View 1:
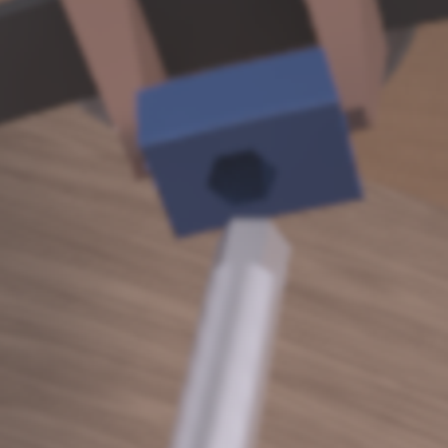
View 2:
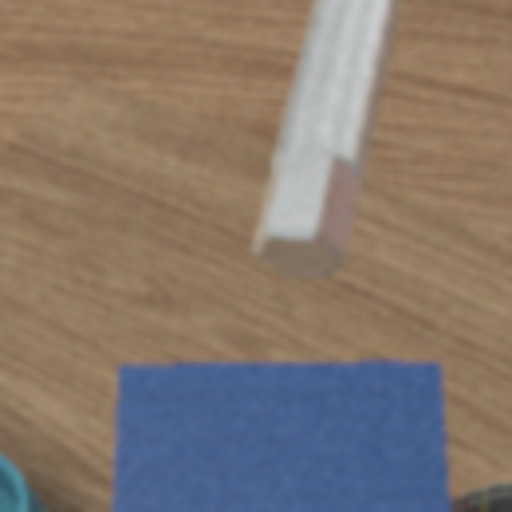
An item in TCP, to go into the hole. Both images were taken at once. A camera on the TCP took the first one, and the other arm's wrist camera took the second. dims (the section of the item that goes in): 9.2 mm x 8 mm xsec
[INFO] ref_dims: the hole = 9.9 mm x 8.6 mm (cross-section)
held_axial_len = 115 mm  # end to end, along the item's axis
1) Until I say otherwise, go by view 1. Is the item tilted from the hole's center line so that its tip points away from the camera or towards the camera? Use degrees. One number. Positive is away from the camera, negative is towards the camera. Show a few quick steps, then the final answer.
If it were straight, the item would be seen about 35° from end-on
It's seen about 38° from end-on
Its tail end leans 38 - 35 = 3° away from the camera, so its tip points towards the camera
Answer: -3

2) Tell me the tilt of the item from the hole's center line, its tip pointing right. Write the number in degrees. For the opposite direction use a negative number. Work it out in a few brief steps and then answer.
Tip at (253, 242)
30 mm back along its center line: (220, 404)
If it were straight, that would be at (276, 395)
The difference has a component of 56.3 px left
At about 9.18 px/mm, that's 56.3 / 9.18 = 6.1 mm
Its tail end leans asin(6.1 / 30) = 12° that way, so its tip points right
Answer: +12

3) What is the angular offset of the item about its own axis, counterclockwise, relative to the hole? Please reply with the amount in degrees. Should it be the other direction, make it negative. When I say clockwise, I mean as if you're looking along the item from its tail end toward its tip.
-10

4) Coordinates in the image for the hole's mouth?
(241, 178)

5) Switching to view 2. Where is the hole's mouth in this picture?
(302, 406)

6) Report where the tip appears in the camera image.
(297, 258)

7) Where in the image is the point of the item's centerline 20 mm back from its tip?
(335, 99)

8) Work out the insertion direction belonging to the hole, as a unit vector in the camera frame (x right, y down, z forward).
[0.01, 0.95, -0.30]

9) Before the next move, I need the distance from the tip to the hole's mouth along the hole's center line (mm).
15.6

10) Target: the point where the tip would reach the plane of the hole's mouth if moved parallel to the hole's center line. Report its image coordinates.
(299, 407)

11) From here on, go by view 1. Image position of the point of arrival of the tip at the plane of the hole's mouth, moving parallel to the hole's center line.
(243, 179)

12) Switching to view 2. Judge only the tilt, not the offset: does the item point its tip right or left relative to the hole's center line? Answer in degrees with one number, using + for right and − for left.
-12
